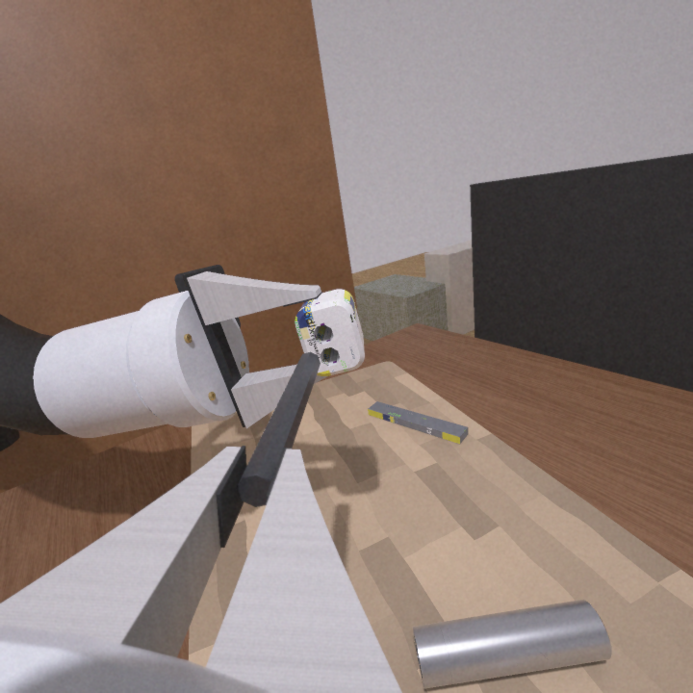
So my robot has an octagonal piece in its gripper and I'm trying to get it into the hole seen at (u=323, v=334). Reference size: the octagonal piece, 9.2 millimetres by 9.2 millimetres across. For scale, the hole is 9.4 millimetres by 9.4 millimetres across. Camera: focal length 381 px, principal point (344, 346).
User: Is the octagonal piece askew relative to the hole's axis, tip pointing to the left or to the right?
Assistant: Right
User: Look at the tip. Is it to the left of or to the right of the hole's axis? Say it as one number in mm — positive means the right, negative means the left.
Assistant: -2.4
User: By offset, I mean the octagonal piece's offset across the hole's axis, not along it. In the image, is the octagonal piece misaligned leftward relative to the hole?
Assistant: Yes
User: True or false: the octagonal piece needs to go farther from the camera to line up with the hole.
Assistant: False
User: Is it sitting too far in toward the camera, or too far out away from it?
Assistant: Too far out away from it
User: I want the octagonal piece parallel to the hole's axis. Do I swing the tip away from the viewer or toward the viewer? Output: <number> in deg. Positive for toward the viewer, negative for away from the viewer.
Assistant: -1.0
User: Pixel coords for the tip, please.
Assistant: (309, 361)
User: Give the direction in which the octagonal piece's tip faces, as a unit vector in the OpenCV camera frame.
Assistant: [0.06, -0.32, 0.94]
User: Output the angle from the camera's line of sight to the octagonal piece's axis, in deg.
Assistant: 22.9°
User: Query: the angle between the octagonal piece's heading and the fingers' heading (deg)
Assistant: 2.8°
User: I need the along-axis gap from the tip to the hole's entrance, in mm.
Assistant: 16.0 mm
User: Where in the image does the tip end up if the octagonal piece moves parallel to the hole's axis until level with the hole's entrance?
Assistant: (313, 350)
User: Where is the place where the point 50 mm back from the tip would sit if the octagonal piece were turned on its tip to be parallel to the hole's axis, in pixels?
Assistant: (292, 415)
